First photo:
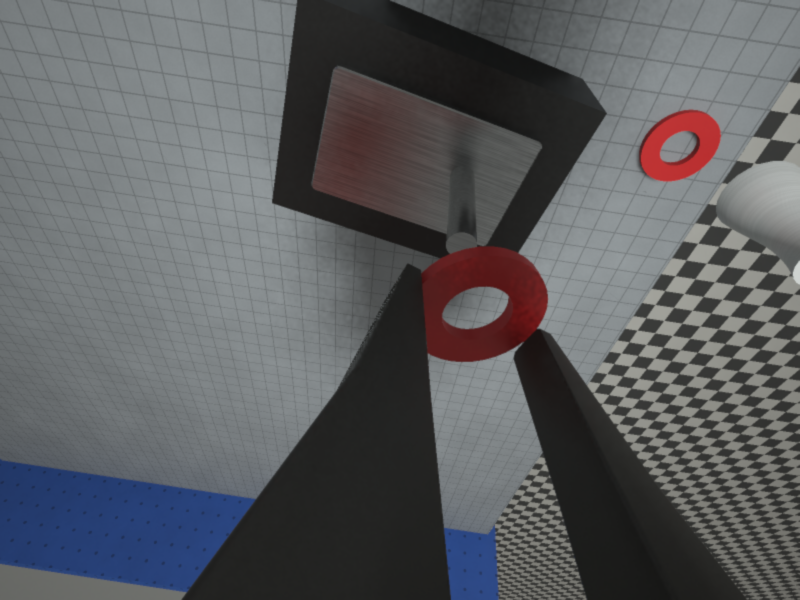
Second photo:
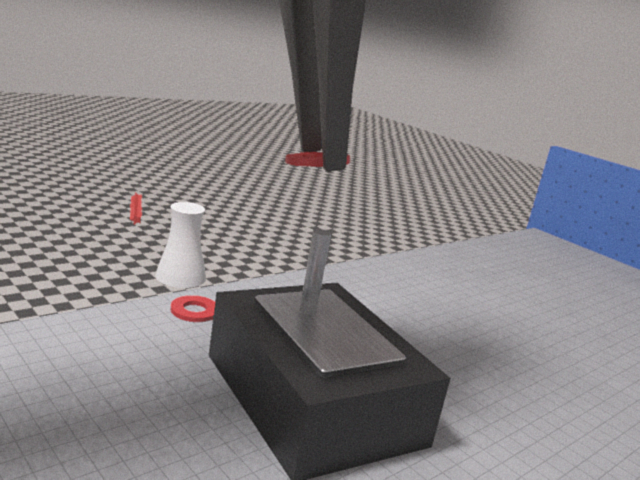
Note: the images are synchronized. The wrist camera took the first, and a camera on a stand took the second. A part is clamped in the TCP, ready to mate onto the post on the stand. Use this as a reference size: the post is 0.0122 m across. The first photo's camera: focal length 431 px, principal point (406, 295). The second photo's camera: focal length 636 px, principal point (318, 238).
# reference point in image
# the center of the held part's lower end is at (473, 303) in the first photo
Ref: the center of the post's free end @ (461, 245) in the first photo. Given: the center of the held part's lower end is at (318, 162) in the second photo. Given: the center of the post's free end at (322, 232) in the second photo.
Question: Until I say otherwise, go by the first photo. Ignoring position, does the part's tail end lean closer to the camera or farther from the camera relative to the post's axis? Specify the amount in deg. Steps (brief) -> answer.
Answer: Leading end at (473, 303)
10 mm back along its center line: (481, 327)
If it were straight, that would be at (474, 328)
The difference has a component of 0.2 px closer to the camera
At about 2.55 px/mm, that's 0.2 / 2.55 = 0.1 mm
Its tail end leans asin(0.1 / 10) = 1° that way, so its leading end points farther from the camera
Answer: closer, 1 deg
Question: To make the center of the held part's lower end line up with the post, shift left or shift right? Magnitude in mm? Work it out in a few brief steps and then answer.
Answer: Leading end at (473, 303), post at (461, 245)
Gap along the axis ≈ 47.4 mm
Pushed straight on, it lands at (471, 217)
Its miss has a component of 10.5 px right
Scale that way ≈ 2.63 px/mm
Offset = 10.5 / 2.63 = 4.0 mm
Answer: left, 4.0 mm
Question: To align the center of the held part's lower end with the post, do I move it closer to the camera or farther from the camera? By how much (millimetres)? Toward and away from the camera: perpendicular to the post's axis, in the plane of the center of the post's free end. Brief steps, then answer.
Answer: The first photo: leading end at (473, 303), post at (461, 245)
The second photo: leading end at (318, 162), post at (322, 232)
Let g be the gap along the axis, d the offset away from the first photo's camera, and s the offset to the right in the first photo
s ≈ 4.0 mm
In the first photo it looks 16.9 mm out along the axis: 0.57 g + 0.82 d - 0.02 s = 16.9
In the second photo it looks 42.1 mm out along the axis: 0.95 g + 0.27 d + 0.18 s = 42.1
Solving: g = 46.9 mm, d = -11.9 mm
Answer: farther, 11.9 mm
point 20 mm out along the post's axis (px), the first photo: (461, 277)
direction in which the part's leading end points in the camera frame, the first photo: [-0.10, -0.64, 0.76]
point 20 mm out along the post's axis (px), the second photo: (327, 203)
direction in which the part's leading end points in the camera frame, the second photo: [0.00, 0.97, 0.23]
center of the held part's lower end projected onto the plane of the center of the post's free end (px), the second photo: (306, 233)
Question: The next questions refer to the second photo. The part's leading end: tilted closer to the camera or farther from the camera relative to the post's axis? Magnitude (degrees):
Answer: closer, 6 deg
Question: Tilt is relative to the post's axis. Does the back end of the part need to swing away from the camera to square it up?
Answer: No
